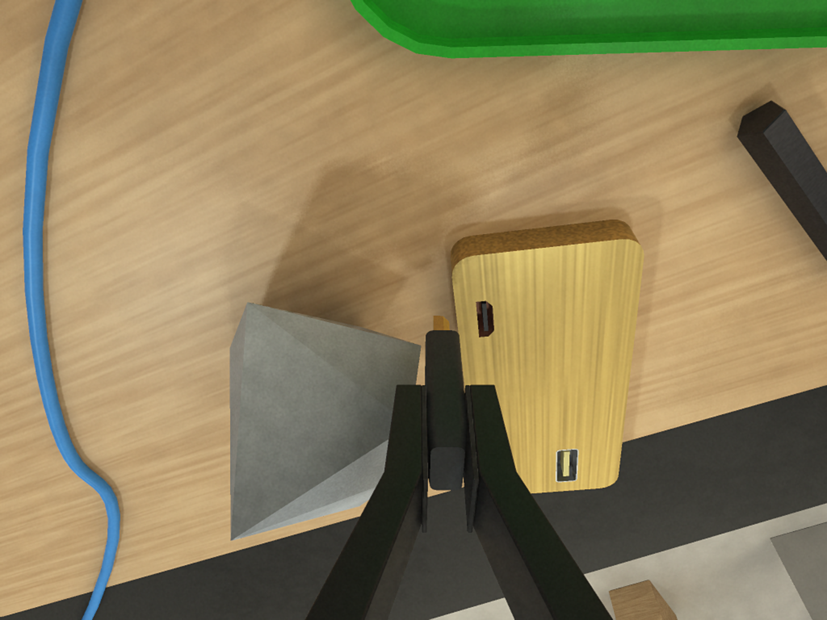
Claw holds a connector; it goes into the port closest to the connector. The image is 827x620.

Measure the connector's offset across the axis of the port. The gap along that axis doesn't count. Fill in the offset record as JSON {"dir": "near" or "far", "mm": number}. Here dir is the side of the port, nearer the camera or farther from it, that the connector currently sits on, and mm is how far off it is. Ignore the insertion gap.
{"dir": "near", "mm": 10.1}
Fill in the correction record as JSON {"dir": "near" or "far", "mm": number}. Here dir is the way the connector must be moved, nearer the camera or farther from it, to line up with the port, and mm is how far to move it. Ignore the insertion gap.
{"dir": "far", "mm": 10.1}
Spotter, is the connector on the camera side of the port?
Yes
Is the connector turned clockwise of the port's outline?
Yes.
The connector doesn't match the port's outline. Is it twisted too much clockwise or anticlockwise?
clockwise
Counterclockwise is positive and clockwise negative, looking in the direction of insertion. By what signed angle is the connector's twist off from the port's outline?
-8°
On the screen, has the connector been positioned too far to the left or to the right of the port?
It has been positioned too far to the left.
